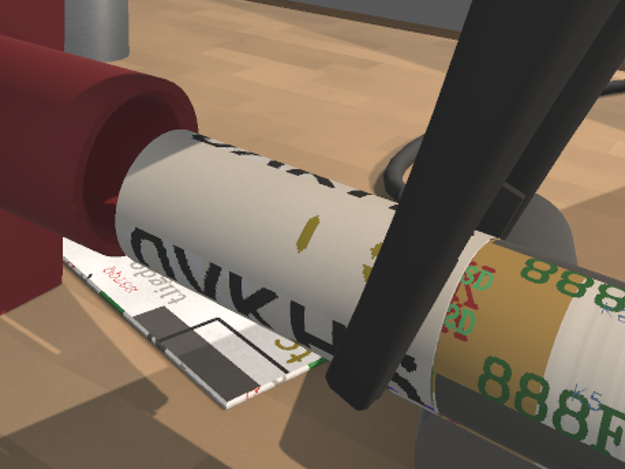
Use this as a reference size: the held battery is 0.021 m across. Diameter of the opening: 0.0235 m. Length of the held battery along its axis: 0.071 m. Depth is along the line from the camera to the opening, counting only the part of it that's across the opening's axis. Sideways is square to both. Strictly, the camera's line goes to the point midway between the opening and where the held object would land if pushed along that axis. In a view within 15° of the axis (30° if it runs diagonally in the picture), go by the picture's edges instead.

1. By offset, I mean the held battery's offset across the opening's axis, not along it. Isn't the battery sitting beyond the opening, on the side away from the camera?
No

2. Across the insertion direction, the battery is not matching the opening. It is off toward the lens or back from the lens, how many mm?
Toward the lens, 4.8 mm.

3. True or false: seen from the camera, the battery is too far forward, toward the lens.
True

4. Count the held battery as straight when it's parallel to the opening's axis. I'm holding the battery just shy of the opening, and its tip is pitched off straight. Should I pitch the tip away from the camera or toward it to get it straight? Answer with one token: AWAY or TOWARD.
TOWARD

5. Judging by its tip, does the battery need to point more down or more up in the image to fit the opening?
down

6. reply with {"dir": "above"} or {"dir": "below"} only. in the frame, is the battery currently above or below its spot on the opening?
{"dir": "below"}

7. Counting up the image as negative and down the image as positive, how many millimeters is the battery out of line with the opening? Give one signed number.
+2.9 mm
